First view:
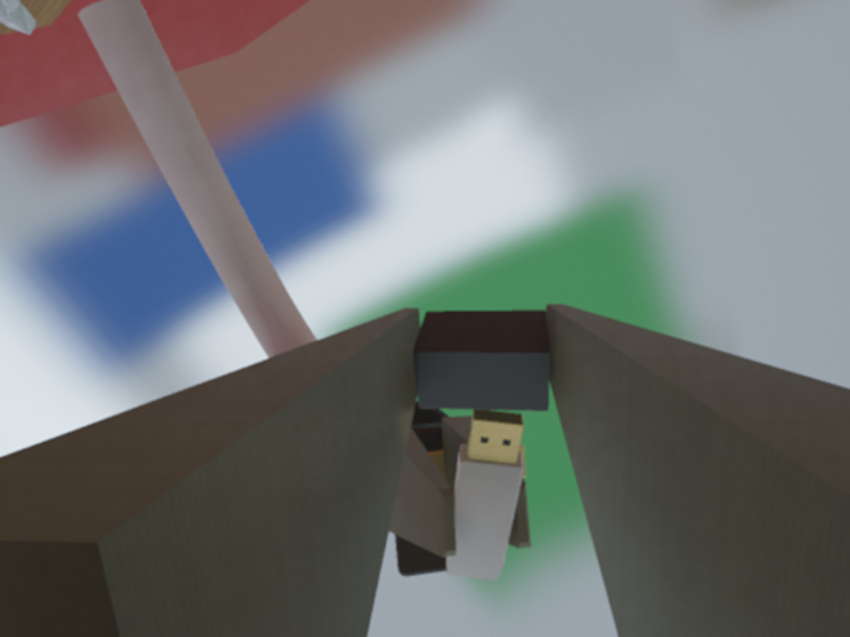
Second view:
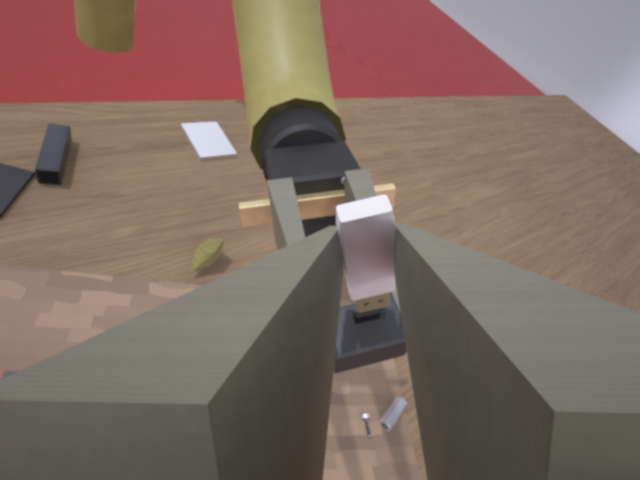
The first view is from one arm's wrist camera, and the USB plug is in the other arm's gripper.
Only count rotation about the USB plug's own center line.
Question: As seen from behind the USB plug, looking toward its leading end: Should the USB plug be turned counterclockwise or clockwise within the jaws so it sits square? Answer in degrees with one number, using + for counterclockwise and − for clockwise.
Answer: -13
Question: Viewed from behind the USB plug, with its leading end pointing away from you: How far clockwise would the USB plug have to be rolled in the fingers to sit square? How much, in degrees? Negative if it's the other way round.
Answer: 13
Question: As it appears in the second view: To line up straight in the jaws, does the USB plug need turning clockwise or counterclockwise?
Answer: clockwise
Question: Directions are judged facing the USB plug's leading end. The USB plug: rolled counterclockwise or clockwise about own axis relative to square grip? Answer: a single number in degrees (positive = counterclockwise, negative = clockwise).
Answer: -13
